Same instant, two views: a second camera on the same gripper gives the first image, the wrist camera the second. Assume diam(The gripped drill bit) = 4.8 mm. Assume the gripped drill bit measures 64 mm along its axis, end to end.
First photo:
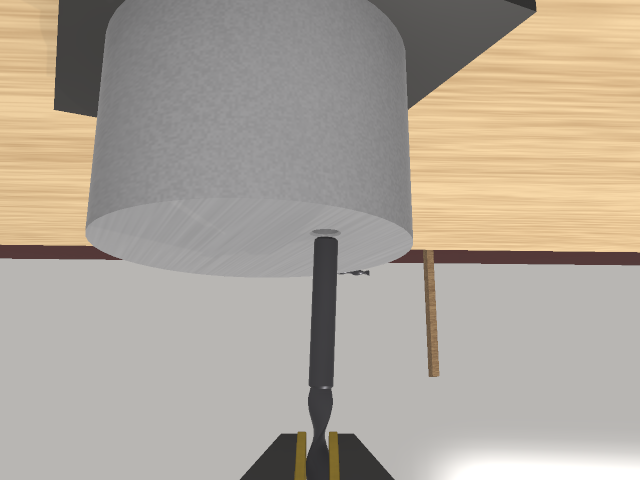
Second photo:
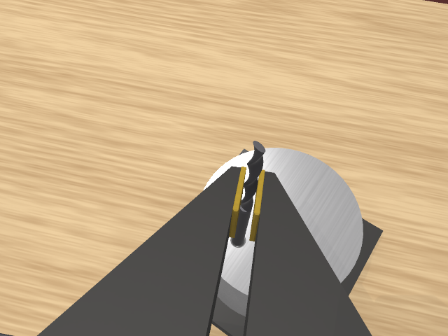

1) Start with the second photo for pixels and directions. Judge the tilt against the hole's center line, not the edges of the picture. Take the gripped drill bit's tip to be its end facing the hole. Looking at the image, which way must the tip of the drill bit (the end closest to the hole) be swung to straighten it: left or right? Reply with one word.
right
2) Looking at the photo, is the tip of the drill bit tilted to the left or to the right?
To the left.
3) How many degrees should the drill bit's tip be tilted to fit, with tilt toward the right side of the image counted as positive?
2°
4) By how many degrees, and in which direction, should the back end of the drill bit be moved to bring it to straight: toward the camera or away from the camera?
5°, toward the camera
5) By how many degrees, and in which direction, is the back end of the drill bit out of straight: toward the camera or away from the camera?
5°, away from the camera
